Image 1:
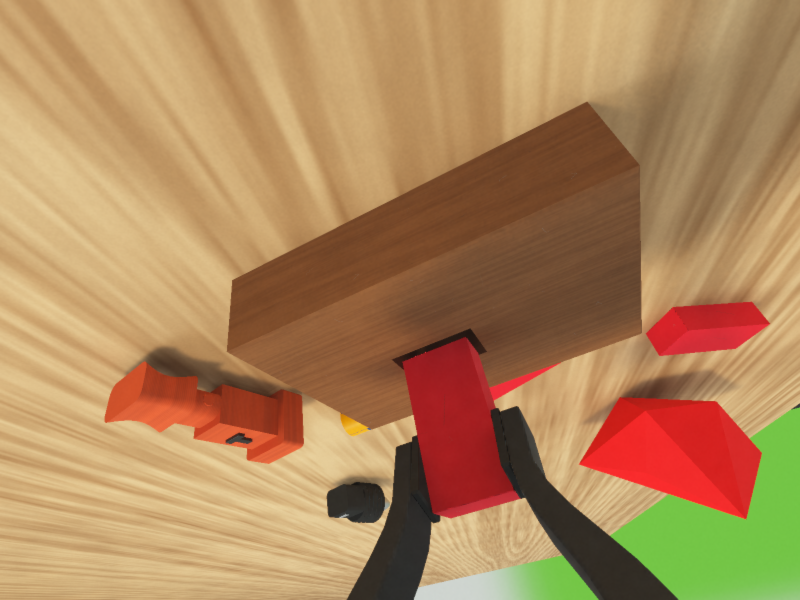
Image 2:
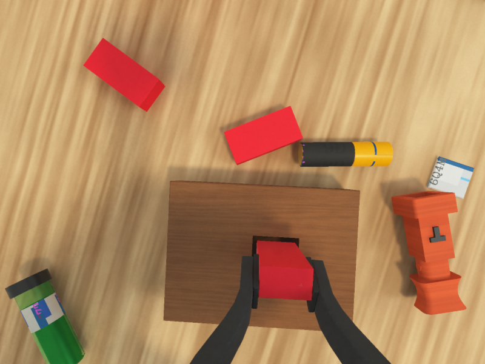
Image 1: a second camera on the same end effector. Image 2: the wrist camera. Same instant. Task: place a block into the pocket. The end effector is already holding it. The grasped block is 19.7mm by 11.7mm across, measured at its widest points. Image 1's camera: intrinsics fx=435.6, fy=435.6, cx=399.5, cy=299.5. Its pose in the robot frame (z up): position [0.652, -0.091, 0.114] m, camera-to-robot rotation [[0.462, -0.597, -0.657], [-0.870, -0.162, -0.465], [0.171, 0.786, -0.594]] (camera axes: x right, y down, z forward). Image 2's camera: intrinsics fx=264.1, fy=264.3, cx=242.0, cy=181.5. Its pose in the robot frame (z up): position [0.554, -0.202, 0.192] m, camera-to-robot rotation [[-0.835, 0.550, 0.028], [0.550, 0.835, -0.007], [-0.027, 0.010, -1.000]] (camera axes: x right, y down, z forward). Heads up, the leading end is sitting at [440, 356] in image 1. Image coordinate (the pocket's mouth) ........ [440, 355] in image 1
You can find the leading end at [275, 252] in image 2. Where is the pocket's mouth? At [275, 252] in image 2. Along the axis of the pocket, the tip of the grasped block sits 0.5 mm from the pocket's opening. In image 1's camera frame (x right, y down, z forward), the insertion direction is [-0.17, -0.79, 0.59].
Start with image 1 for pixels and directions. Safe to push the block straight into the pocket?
Yes. It's lined up and straight, so guide it straight in.
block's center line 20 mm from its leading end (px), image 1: [457, 422]
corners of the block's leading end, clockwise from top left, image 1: [402, 361], [465, 336], [478, 352], [418, 375]
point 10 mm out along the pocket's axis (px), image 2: [277, 258]
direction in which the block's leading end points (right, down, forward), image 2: [0.03, -0.01, 1.00]
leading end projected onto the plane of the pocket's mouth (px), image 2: [275, 252]
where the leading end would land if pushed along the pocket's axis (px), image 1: [440, 355]
